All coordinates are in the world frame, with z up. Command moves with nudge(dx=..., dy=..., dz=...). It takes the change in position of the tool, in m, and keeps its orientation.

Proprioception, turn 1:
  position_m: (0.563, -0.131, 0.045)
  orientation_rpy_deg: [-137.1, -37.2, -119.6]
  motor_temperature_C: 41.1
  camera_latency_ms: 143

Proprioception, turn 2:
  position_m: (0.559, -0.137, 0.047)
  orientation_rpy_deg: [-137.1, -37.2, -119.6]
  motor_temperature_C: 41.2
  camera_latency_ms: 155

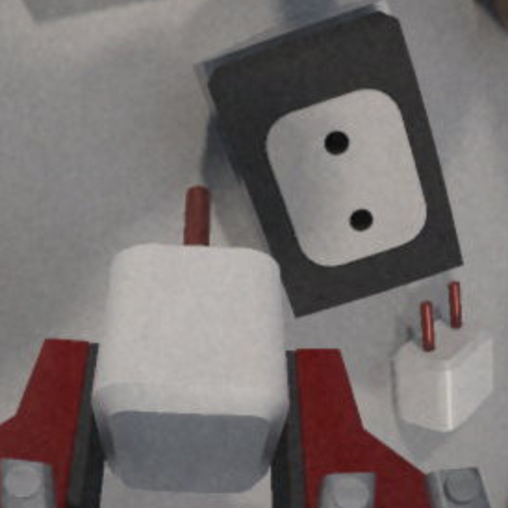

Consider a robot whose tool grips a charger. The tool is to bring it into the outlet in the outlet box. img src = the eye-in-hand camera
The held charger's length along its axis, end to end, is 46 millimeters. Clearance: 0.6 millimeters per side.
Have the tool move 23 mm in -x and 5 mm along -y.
nudge(dx=-0.023, dy=-0.005, dz=0.000)
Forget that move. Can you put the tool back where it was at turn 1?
nudge(dx=0.004, dy=0.006, dz=-0.002)
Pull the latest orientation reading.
[-137.1, -37.2, -119.6]
